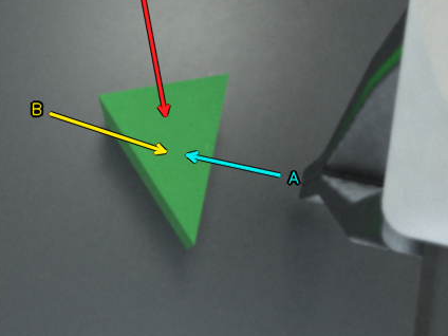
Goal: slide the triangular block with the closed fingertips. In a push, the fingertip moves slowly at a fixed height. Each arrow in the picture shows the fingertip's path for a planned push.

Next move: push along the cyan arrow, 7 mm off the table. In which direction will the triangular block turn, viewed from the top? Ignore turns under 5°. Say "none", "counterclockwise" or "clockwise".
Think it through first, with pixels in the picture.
The push goes from [279, 175] to [187, 155].
In the picture, it goes mostly left.
The center of mass is at [171, 146]. Projected to the push's height, it's at [170, 152].
The push's line passes through the center of mass.
Pushing left, through the center of mass, slides it with almost no turn.
Answer: none
